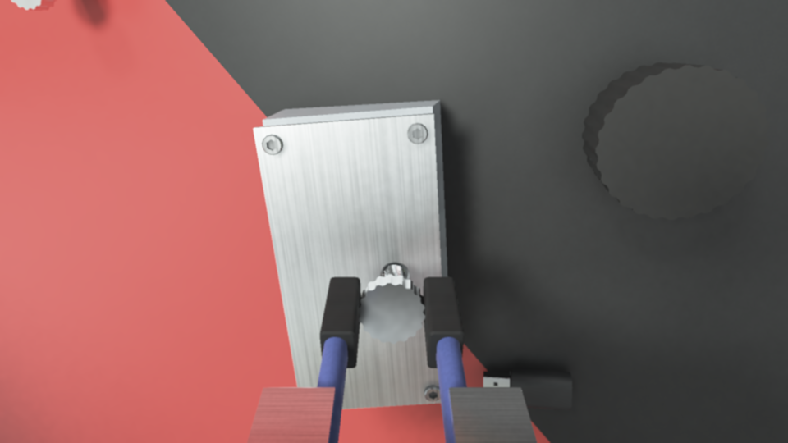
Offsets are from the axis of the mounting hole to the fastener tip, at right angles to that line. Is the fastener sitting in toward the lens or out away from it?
in

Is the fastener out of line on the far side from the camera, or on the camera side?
On the camera side, 2.8 mm.

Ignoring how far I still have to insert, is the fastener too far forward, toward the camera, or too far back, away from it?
It's too far forward.

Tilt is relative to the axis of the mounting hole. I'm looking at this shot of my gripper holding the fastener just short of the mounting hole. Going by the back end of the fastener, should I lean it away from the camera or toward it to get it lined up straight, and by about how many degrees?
Away from the camera, 2.2°

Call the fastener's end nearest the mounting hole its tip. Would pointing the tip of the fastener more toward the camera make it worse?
No

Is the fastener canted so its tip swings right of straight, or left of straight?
Right

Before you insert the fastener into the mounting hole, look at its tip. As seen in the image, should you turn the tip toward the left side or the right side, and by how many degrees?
The left side, 2.1 degrees

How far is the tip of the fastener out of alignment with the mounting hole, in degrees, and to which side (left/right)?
2.1 degrees, right
